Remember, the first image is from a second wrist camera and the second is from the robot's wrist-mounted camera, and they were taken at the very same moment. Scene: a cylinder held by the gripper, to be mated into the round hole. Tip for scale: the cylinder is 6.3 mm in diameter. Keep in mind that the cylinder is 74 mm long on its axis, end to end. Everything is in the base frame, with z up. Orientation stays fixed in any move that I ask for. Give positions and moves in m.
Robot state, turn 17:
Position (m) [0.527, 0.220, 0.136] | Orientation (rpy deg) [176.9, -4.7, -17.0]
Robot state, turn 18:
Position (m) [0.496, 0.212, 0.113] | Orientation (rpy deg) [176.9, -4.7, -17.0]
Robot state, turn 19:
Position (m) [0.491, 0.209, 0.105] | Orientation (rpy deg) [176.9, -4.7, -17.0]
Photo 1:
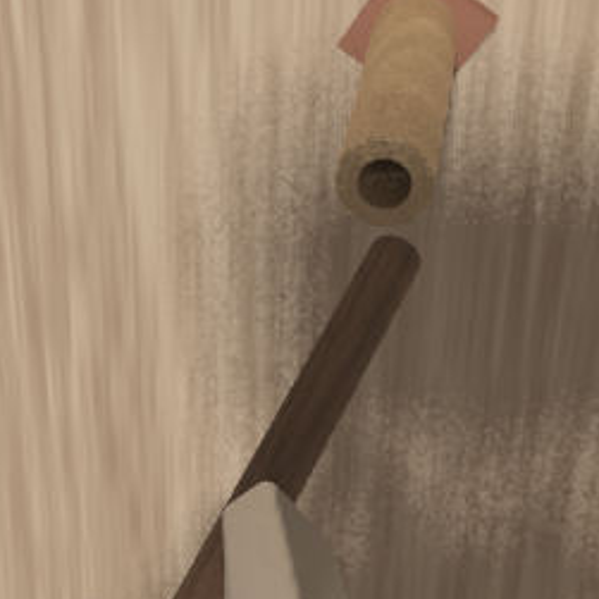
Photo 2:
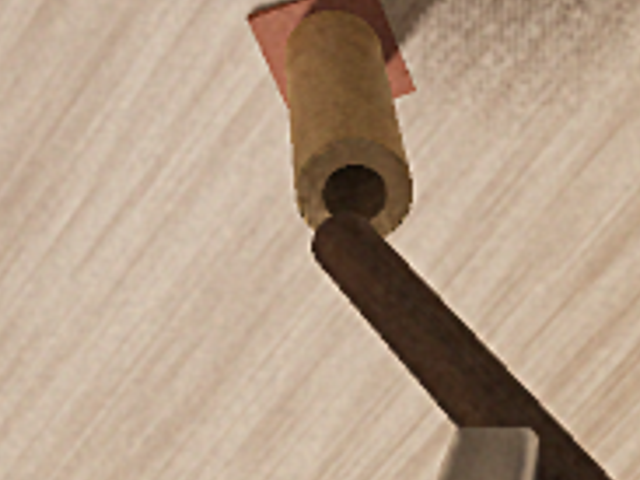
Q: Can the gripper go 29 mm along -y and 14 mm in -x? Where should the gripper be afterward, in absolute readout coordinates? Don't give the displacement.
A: [0.477, 0.180, 0.105]

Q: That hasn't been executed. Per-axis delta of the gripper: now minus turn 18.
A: [-0.005, -0.003, -0.008]
